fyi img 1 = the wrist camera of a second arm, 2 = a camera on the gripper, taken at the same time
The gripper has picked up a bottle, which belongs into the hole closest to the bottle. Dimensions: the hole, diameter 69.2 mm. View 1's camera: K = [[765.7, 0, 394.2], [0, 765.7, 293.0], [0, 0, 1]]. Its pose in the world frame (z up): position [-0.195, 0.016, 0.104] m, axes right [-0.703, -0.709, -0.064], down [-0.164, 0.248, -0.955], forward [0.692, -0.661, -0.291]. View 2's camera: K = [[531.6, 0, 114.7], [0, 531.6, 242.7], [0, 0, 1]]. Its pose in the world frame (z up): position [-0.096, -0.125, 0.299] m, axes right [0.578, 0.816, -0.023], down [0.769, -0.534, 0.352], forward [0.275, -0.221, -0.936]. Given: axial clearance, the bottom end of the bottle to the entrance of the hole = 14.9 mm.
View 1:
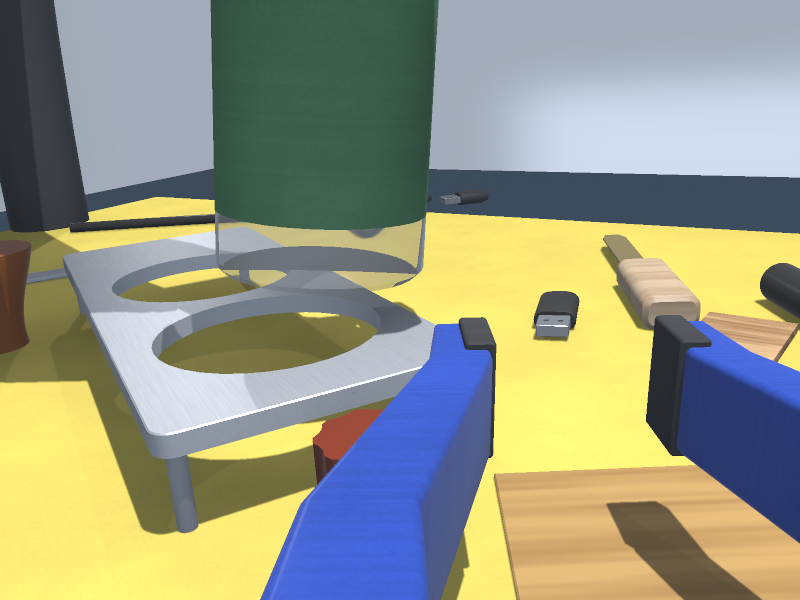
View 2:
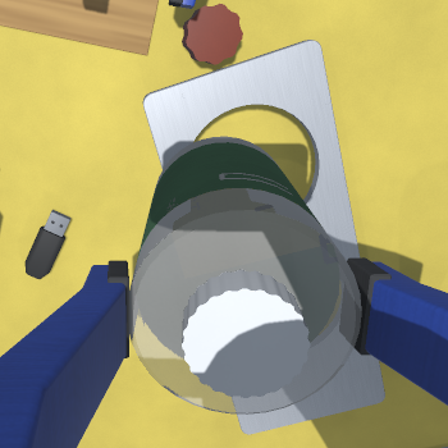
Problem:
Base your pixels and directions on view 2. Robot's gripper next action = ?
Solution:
Tilt the bottle's rear end 6° right, pivoting on its leading end. Shift the bottle 18.1 mm right and 11.0 mm up in the image. Then push it straight in.
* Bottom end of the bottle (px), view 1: [320, 267]
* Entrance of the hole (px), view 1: [268, 329]
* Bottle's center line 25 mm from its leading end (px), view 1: [322, 188]
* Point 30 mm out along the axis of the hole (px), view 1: [257, 233]
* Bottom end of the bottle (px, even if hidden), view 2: [219, 201]
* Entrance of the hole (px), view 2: [251, 173]
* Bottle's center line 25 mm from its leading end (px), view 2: [221, 216]
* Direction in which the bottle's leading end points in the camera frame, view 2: [0.13, -0.35, 0.93]
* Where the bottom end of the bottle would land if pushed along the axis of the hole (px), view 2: [214, 193]
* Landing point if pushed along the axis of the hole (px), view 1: [324, 311]
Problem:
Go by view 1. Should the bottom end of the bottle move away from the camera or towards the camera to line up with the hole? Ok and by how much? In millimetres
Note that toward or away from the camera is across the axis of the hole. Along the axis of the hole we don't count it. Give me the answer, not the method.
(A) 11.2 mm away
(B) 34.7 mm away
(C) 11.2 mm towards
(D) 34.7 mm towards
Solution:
C
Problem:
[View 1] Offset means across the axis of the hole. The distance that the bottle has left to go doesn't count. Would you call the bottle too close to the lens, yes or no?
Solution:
No
